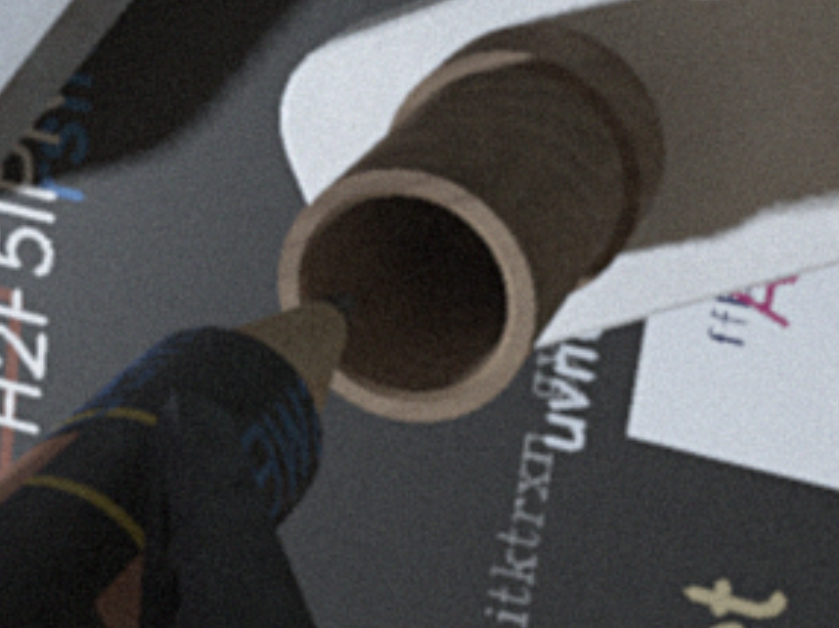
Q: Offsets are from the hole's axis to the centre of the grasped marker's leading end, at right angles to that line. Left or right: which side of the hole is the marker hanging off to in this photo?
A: left
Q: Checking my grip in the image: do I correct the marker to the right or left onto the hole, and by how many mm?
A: Right, 1.4 mm
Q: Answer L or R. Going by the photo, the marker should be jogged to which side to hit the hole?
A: R
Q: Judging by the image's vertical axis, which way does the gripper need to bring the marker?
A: Down
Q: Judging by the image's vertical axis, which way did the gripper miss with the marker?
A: Up
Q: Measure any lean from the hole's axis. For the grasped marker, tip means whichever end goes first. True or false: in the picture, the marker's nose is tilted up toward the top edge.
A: False
